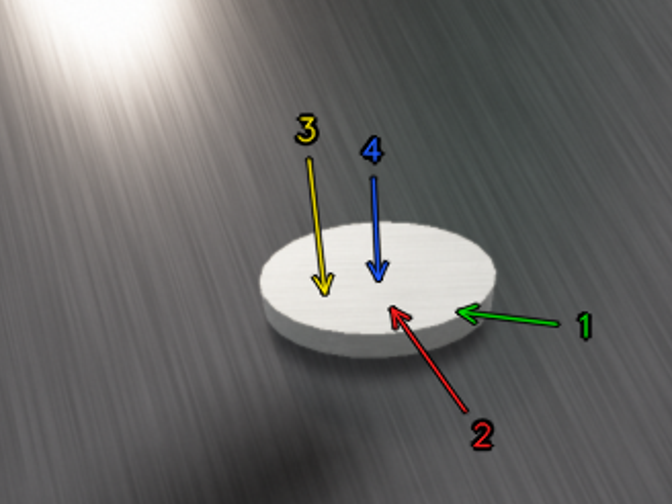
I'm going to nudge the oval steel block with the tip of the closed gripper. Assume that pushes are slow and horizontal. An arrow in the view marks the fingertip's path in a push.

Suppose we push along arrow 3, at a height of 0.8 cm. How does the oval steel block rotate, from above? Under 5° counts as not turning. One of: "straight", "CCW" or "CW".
CCW
